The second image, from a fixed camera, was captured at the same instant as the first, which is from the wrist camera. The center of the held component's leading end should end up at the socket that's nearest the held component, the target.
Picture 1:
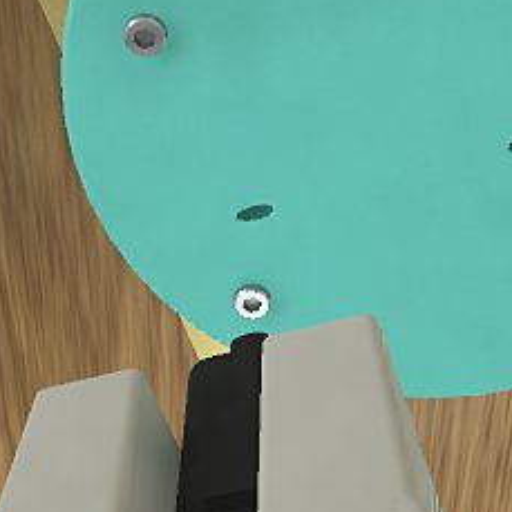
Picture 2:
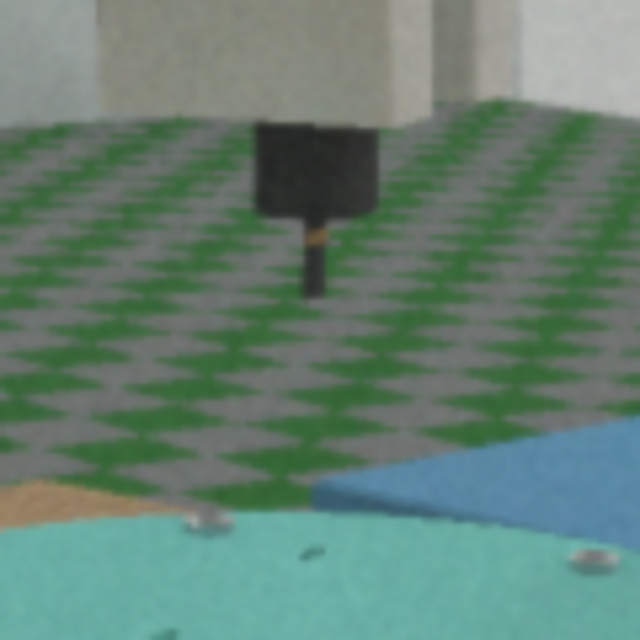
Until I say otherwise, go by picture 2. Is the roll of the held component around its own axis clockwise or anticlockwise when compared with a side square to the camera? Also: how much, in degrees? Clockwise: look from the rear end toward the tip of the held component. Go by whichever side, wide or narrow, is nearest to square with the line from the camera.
Hard to tell from this view: probably between 62.0° clockwise and 9.0° clockwise. A closer look or another angle would help.
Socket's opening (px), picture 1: (255, 214)
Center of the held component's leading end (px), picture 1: (249, 338)
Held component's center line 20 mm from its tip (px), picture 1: (242, 493)
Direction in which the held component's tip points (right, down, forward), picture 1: [0.02, -0.64, 0.77]
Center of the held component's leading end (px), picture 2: (314, 296)
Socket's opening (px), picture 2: (310, 553)
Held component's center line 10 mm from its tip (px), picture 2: (315, 171)
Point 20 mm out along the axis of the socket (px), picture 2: (313, 305)
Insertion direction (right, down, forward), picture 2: [-0.02, 0.99, 0.15]
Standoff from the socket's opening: 20.7 mm
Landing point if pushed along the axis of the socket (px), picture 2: (310, 553)
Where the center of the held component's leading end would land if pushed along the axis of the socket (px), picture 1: (255, 214)
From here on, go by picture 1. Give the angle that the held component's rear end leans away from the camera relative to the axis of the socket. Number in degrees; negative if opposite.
0.0
